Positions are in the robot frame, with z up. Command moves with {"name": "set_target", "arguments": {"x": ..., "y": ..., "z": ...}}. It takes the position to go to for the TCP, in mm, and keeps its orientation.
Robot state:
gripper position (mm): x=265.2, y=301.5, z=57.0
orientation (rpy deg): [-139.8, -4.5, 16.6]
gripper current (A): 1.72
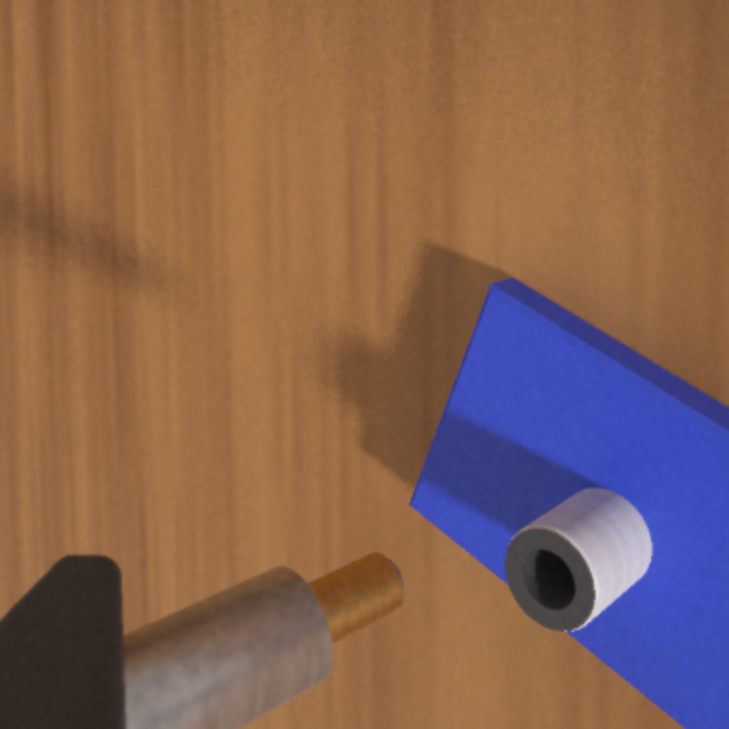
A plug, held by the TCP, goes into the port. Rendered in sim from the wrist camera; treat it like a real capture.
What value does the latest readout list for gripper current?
1.72 A
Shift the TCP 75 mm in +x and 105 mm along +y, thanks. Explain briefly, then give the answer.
Now at x=265.2, y=301.5, z=57.0
Move by x=75.0, y=105.0, z=0.0
x: 265.2 + 75.0 = 340.2
y: 301.5 + 105.0 = 406.5
z: 57.0 + 0.0 = 57.0
Answer: {"name": "set_target", "arguments": {"x": 340.2, "y": 406.5, "z": 57.0}}
